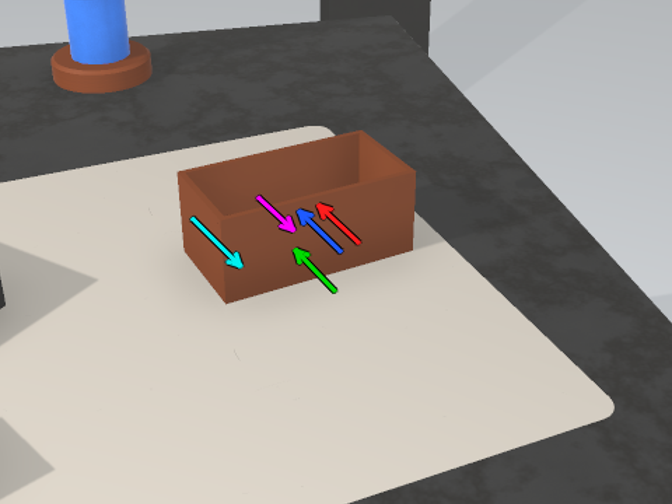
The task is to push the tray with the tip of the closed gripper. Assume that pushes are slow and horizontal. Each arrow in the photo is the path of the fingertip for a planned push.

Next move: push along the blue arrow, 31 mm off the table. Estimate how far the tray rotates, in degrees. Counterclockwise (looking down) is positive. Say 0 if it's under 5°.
0
